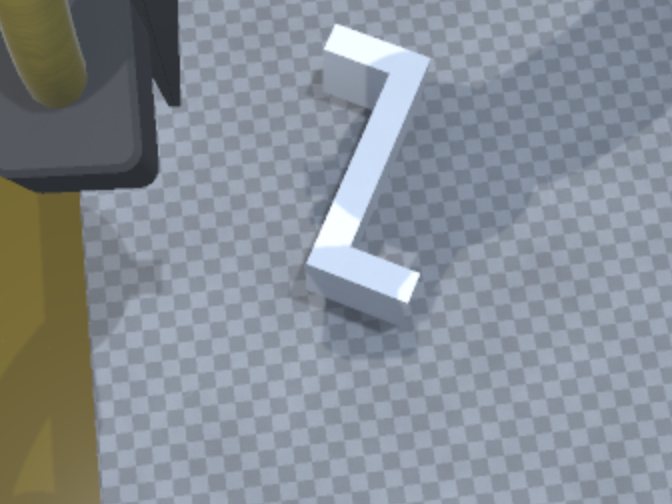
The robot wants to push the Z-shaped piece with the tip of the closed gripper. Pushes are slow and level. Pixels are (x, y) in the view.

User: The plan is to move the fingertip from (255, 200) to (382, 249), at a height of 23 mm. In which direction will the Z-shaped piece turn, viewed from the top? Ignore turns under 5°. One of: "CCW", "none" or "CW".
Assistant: CCW
